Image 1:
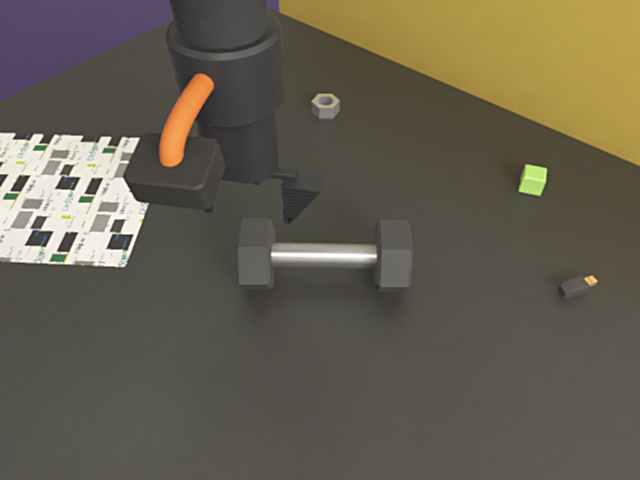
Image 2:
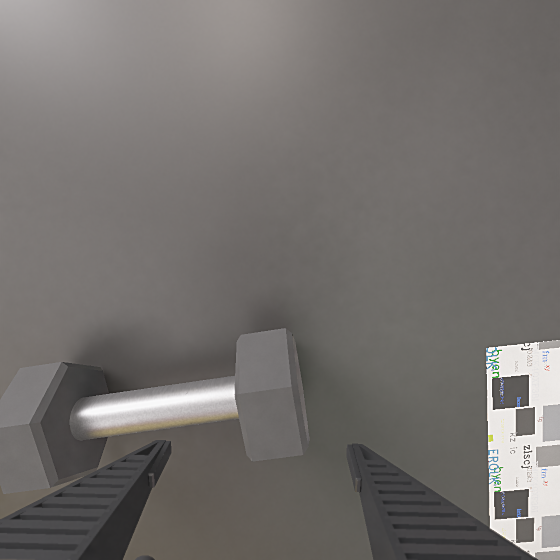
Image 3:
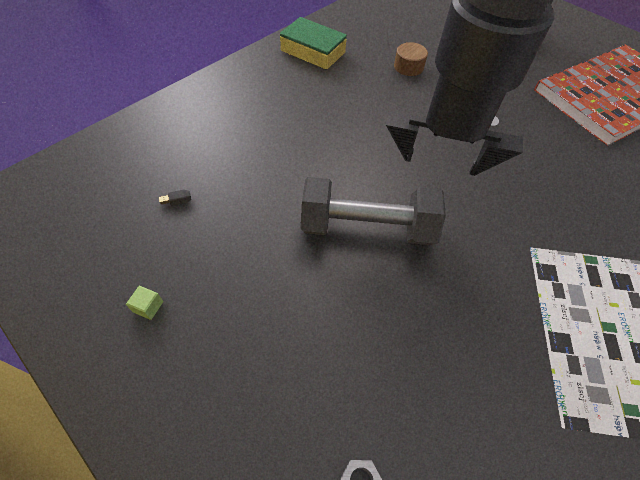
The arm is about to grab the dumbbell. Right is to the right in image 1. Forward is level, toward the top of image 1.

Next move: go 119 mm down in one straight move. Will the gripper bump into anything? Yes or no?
Yes
